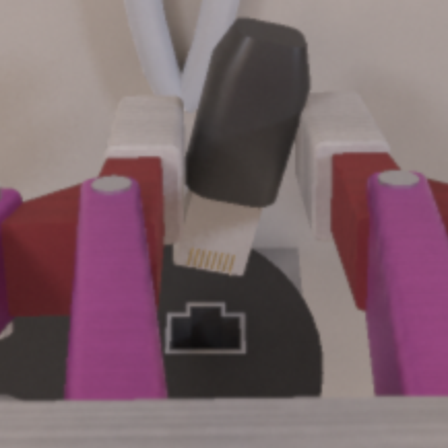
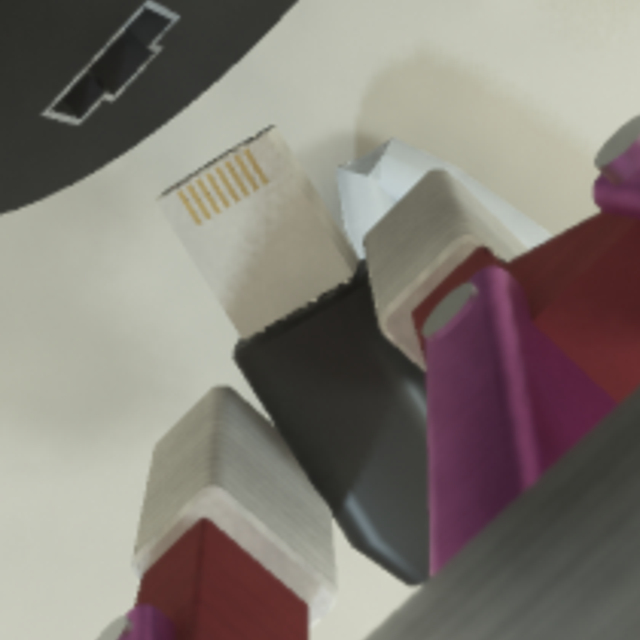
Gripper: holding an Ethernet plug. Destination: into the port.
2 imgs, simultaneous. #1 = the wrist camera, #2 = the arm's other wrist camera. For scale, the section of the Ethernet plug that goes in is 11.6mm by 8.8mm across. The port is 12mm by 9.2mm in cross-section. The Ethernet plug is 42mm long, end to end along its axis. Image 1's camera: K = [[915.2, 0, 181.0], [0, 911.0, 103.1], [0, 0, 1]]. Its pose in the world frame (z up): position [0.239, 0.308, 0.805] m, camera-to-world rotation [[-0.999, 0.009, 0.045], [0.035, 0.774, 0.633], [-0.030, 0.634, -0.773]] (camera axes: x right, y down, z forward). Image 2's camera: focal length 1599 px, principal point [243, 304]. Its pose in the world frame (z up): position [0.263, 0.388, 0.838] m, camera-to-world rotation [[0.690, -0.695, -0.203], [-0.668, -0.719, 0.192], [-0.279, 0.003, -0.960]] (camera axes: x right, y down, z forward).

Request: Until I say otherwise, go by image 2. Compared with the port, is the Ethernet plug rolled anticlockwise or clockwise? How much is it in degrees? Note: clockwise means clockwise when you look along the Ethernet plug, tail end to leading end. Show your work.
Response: Across its leading end, its midline runs from [161, 193] to [269, 126]
Matched to the port, that would run from [161, 193] to [270, 126]
So it's rolled about 1° anticlockwise
=> 1° anticlockwise
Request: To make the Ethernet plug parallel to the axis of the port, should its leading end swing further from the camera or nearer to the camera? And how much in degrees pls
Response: 17° further
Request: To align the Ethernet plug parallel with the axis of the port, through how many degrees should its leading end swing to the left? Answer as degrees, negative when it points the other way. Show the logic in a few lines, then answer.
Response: Leading end at [215, 160]
30 mm back along its center line: [389, 440]
If it were straight, that would be at [448, 407]
The difference has a component of 67.6 px to the left
At about 11.33 px/mm, that's 67.6 / 11.33 = 6.0 mm
Its tail end leans asin(6.0 / 30) = 12° that way, so its leading end points to the right
=> 12
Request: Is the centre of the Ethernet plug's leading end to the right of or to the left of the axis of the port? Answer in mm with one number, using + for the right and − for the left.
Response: 0.8
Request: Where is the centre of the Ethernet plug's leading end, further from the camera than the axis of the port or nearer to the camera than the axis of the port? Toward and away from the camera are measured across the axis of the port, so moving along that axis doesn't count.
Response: further
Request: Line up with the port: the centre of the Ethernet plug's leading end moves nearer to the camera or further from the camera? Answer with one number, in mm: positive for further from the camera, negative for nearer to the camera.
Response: -7.2
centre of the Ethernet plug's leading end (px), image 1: [207, 259]
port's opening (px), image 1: [205, 333]
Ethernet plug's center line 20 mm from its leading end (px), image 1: [235, 157]
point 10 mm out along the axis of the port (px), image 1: [204, 295]
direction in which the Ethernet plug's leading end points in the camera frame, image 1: [-0.22, 0.89, 0.41]
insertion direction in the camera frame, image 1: [0.04, 0.77, 0.63]
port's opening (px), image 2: [111, 64]
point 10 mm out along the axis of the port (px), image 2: [188, 146]
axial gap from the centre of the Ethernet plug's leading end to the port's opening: 10.5 mm
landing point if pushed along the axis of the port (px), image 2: [137, 78]
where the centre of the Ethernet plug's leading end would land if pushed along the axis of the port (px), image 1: [208, 299]
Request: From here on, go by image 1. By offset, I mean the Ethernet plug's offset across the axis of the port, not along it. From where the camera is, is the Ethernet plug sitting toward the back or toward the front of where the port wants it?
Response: back
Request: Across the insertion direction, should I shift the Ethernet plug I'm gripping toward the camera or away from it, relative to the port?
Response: I should shift it toward the camera.
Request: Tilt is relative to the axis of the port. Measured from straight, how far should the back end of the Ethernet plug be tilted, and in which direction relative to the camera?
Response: 15°, toward the camera
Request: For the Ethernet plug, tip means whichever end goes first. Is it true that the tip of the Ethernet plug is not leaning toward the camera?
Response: No
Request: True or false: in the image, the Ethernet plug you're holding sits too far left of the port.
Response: False
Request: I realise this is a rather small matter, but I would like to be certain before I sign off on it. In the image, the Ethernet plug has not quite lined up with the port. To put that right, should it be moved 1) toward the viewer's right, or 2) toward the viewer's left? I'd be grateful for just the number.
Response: 2
